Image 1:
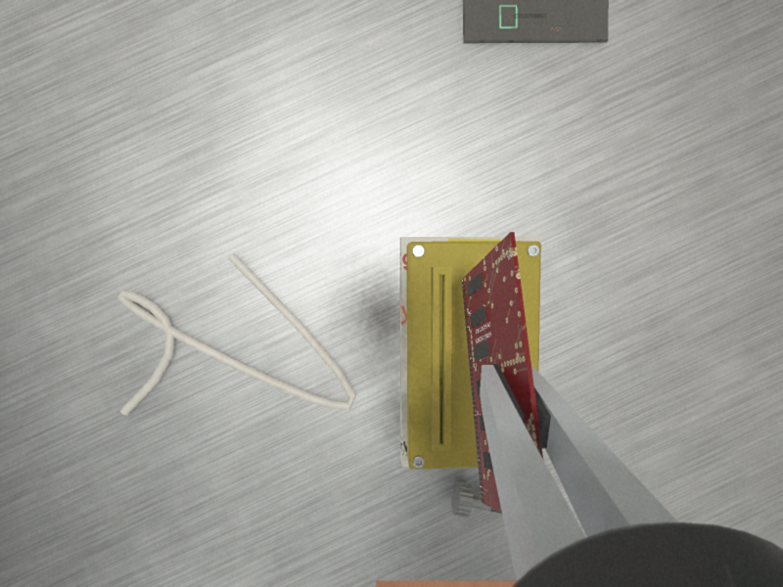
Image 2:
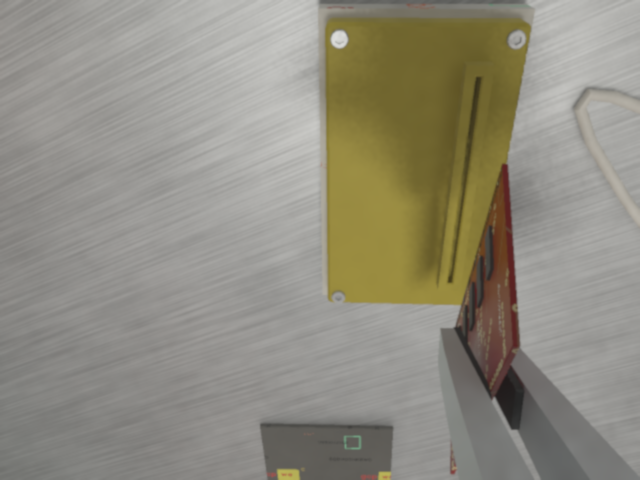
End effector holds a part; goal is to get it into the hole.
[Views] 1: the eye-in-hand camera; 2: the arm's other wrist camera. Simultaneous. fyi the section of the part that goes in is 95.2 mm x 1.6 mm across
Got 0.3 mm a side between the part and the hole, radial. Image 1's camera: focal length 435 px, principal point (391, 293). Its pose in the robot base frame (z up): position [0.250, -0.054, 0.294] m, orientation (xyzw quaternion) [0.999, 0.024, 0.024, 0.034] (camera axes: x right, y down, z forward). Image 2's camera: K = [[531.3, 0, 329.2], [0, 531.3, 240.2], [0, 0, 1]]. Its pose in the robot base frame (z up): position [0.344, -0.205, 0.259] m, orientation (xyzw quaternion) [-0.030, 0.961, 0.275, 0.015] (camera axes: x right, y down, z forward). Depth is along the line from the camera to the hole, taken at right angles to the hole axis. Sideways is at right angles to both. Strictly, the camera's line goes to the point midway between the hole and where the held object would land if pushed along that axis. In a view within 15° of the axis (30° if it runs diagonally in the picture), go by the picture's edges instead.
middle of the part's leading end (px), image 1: (472, 383)
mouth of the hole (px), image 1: (442, 360)
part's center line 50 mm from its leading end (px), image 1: (523, 371)
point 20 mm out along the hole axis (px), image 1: (448, 369)
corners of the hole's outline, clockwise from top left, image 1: (440, 278), (444, 278), (443, 440), (439, 440)
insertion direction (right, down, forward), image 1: [-0.05, -0.07, 1.00]
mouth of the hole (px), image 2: (462, 191)
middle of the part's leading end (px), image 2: (474, 266)
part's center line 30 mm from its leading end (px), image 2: (475, 346)
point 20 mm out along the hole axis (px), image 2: (471, 214)
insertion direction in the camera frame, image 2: [0.05, -0.53, 0.85]
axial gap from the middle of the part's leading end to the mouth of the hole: 53 mm
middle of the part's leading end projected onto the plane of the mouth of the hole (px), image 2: (451, 195)
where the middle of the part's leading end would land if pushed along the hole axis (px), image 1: (450, 357)

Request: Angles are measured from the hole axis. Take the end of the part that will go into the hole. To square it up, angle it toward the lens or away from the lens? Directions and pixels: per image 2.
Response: Away from the lens

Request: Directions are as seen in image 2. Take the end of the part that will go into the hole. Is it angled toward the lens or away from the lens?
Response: Toward the lens

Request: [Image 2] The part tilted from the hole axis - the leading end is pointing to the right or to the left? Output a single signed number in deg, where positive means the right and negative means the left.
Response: +14

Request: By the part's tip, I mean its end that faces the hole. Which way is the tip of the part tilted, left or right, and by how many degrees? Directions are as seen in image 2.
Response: Right, 14 degrees

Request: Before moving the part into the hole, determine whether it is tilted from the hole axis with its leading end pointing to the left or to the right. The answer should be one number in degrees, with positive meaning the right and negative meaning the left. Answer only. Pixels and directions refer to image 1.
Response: -7
